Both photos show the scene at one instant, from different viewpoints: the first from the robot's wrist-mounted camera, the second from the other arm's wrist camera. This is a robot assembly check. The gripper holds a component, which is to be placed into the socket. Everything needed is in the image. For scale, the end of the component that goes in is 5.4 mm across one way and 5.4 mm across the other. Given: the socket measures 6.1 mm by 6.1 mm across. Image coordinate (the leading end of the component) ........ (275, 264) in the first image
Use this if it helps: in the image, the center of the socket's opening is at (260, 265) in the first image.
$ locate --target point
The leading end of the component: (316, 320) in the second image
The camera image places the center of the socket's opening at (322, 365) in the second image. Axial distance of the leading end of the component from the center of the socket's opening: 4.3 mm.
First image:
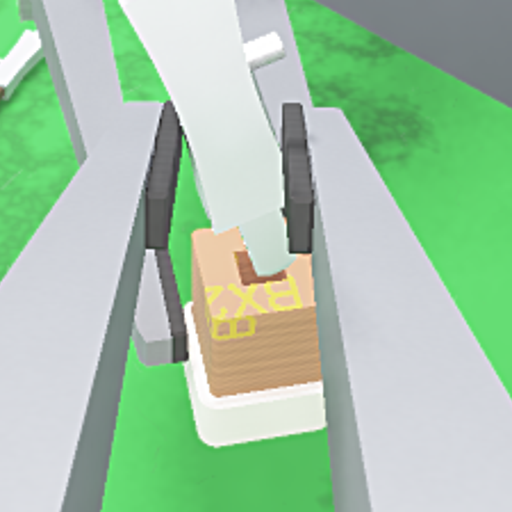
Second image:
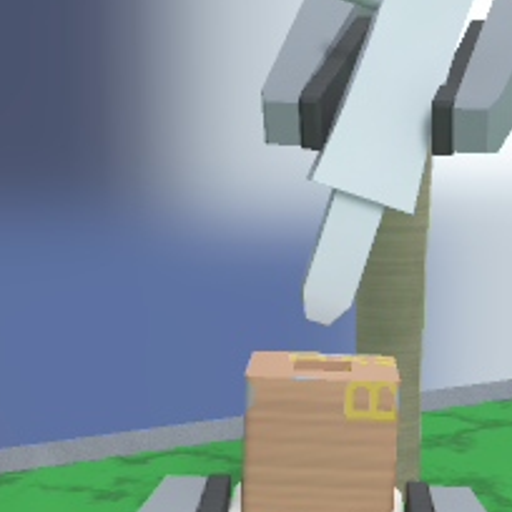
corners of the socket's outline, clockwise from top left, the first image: (233, 252), (277, 245), (288, 279), (242, 286)
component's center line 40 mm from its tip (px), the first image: (193, 40)
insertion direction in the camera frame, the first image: [-0.03, 0.83, 0.56]
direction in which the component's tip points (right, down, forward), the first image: [0.24, 0.74, 0.63]
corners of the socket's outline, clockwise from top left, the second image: (295, 359), (350, 361), (351, 371), (293, 369)
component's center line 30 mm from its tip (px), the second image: (406, 55)
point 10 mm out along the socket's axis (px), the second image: (326, 272)
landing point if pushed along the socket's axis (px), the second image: (314, 358)
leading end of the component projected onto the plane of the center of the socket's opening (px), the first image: (274, 287)
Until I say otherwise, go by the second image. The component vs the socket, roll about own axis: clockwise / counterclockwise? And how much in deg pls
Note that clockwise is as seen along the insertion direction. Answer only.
counterclockwise, 5°
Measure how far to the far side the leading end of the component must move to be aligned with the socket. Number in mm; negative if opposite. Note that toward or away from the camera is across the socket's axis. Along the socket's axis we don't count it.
-4.0
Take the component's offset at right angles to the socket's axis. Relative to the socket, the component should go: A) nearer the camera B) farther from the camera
A
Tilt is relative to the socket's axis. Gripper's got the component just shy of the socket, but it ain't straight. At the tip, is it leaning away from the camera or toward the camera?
Toward
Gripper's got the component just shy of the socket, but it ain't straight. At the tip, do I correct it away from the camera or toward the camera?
Away
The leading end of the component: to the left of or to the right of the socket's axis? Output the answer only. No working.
left
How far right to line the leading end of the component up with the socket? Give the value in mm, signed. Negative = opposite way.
0.9
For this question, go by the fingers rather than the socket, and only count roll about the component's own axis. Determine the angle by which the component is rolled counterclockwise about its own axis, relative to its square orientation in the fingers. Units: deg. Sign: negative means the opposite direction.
19
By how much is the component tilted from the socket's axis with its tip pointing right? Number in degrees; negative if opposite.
-16
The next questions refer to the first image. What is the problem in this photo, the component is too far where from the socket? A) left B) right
B
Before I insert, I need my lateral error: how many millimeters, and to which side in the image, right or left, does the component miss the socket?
2.0 mm, right
